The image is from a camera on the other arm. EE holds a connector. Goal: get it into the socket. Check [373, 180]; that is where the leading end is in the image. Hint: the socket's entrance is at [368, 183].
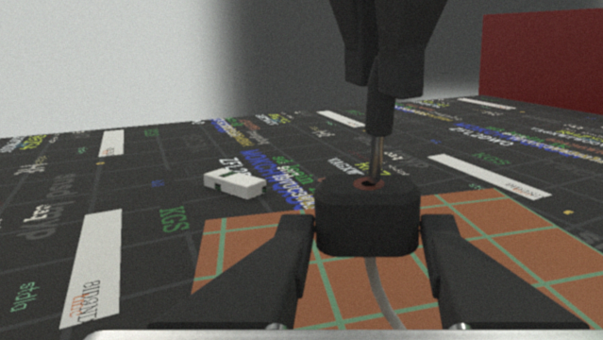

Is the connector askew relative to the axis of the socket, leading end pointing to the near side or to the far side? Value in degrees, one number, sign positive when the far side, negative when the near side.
12

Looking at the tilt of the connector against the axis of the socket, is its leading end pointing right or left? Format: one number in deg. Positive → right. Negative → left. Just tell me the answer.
-4
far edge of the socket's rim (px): [368, 180]
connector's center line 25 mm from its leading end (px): [380, 108]
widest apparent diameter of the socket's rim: 15 px
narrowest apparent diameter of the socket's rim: 6 px
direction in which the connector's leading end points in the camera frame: [-0.07, 0.87, 0.49]
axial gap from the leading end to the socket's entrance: 1 mm
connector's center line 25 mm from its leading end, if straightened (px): [374, 101]
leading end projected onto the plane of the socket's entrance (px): [373, 184]
